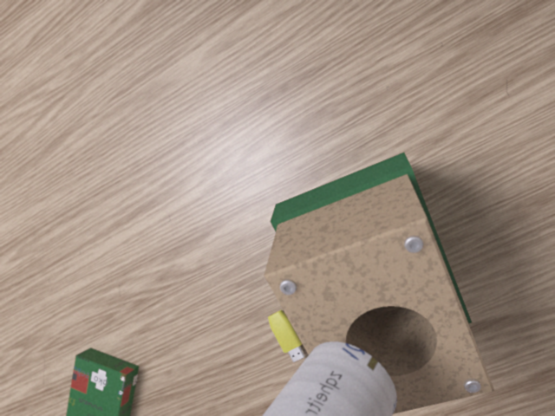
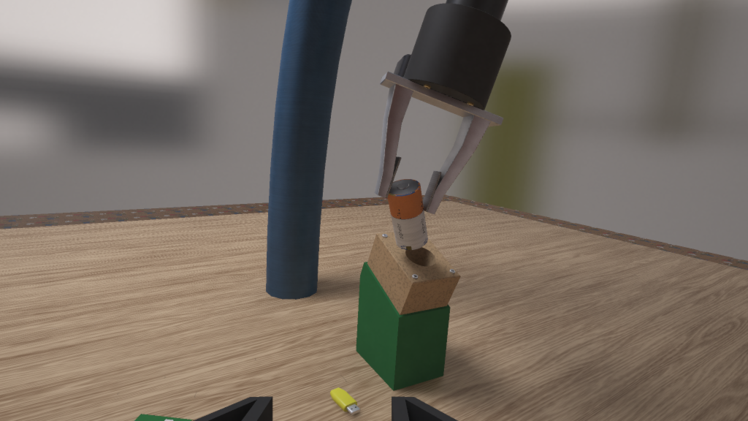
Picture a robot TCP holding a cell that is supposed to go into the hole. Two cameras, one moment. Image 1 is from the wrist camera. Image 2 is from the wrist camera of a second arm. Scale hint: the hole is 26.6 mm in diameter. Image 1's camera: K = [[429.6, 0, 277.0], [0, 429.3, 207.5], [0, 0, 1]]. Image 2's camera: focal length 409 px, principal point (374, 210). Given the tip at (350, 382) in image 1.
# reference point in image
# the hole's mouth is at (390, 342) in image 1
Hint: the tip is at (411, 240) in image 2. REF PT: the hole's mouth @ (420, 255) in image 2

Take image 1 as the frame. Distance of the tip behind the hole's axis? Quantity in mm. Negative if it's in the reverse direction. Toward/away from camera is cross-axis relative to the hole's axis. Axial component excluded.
0.1
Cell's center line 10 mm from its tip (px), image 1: (334, 408)
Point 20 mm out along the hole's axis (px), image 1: (399, 396)
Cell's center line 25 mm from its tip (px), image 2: (407, 214)
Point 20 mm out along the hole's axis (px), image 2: (428, 236)
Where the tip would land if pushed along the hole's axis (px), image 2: (406, 254)
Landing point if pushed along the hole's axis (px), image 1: (348, 344)
